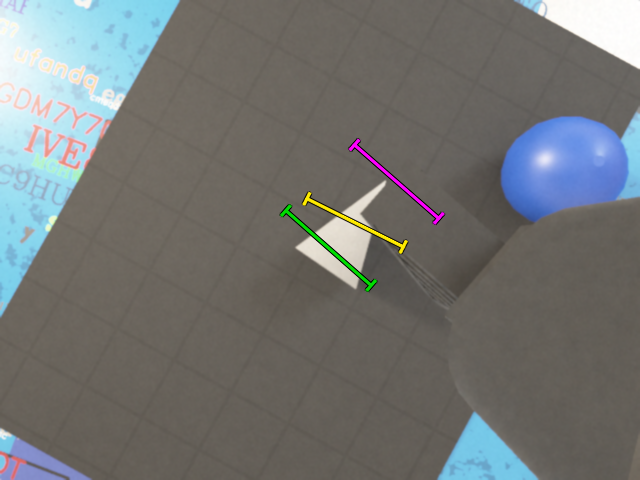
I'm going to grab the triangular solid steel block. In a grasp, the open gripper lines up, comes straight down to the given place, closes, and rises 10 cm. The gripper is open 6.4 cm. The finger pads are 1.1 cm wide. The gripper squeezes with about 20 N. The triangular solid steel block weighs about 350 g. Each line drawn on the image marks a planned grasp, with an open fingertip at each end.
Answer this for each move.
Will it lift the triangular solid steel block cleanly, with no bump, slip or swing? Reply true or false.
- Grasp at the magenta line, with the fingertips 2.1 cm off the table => false
